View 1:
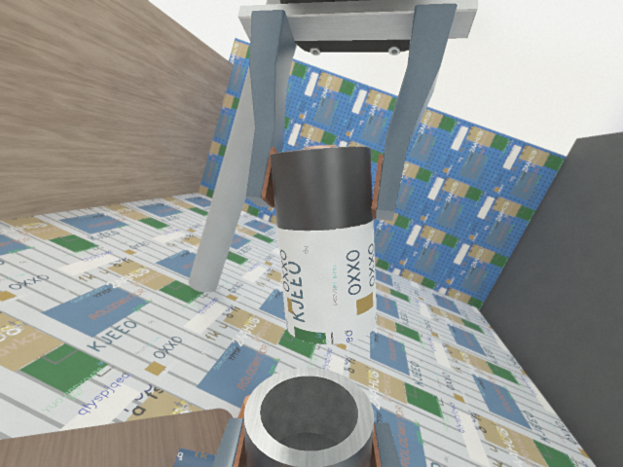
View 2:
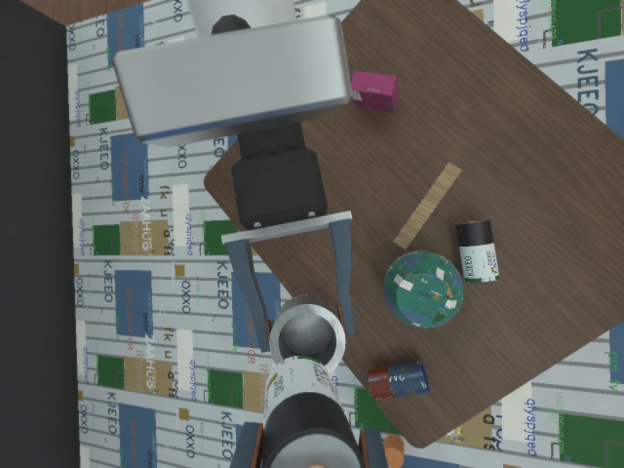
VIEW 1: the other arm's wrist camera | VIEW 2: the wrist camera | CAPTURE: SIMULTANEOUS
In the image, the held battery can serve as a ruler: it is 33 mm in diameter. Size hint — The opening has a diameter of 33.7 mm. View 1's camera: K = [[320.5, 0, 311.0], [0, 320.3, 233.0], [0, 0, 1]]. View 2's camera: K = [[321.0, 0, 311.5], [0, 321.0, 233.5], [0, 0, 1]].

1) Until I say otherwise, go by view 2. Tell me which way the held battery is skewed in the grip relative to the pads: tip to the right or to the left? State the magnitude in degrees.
left, 8 degrees
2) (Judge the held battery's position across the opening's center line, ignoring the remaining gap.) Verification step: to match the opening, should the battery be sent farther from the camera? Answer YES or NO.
NO
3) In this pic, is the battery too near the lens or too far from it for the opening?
Too far
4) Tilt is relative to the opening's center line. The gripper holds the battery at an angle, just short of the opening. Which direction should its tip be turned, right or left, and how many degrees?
Right, 6 degrees
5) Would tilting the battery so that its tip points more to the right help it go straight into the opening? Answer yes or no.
yes
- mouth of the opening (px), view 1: [309, 407]
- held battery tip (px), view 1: [331, 321]
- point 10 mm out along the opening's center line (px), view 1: [309, 382]
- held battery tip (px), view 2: [298, 388]
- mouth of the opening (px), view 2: [307, 342]
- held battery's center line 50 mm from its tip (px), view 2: [310, 457]
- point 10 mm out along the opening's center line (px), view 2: [307, 348]
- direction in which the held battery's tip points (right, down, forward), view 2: [-0.12, 0.00, 0.99]
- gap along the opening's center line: 25.9 mm
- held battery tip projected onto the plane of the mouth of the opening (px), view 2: [299, 367]
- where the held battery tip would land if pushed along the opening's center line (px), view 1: [328, 382]
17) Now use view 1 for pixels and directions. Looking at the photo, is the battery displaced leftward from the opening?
No
